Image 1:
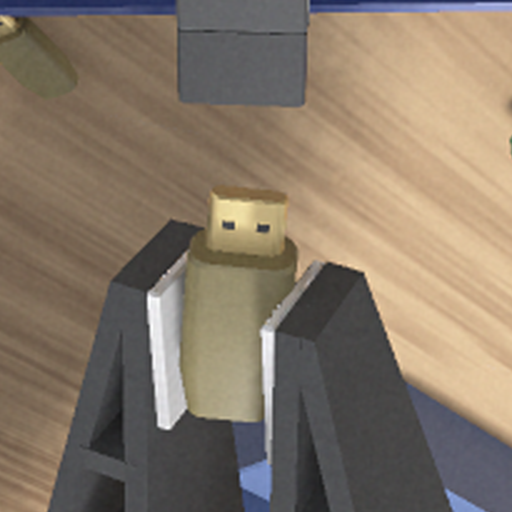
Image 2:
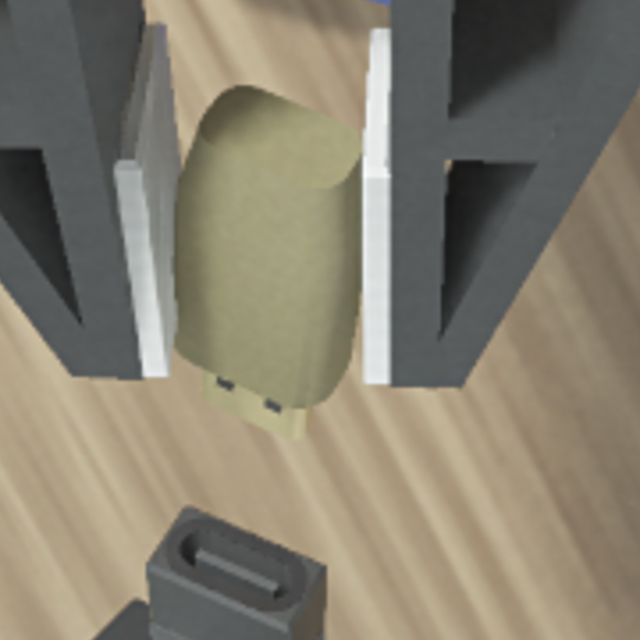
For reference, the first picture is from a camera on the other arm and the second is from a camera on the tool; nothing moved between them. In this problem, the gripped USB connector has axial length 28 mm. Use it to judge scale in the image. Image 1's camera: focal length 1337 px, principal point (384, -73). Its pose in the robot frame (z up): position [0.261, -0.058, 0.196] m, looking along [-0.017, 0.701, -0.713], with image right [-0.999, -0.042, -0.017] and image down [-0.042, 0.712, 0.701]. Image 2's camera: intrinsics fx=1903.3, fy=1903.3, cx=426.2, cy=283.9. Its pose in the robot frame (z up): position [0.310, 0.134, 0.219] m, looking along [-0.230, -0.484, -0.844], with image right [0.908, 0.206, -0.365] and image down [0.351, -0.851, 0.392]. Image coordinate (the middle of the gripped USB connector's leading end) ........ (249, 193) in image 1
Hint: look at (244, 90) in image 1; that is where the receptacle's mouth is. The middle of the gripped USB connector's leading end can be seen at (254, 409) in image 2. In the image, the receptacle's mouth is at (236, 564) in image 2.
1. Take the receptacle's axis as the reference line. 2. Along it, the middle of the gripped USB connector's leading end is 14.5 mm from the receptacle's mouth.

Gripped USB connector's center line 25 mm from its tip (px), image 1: (230, 381)
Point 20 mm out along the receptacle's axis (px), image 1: (243, 258)
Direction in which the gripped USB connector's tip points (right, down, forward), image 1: [0.12, -0.92, -0.38]
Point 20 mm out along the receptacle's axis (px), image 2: (230, 401)
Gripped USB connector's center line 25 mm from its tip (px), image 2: (277, 170)
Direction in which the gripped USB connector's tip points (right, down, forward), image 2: [-0.12, 0.62, 0.78]
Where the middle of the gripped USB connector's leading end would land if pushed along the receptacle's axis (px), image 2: (257, 525)
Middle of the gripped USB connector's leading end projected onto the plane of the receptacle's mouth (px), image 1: (250, 72)
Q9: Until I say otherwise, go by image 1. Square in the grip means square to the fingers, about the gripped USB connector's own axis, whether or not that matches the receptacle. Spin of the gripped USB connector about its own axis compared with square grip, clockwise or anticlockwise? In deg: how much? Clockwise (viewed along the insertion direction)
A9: Clockwise, 23°
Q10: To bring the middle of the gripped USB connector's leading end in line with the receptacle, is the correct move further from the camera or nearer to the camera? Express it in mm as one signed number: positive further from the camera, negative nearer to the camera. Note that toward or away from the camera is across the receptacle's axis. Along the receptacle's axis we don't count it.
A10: -4
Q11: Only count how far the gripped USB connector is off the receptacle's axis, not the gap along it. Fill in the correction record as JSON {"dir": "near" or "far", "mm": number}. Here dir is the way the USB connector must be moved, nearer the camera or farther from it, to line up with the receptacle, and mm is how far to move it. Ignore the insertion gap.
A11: {"dir": "near", "mm": 4}
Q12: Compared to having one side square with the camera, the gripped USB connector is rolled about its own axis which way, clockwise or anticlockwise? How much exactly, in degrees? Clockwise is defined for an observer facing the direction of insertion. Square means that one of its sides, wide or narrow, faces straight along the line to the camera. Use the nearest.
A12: Anticlockwise, 2°
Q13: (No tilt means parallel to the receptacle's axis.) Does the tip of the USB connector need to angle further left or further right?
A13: Further left
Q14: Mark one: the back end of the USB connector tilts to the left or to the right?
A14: left
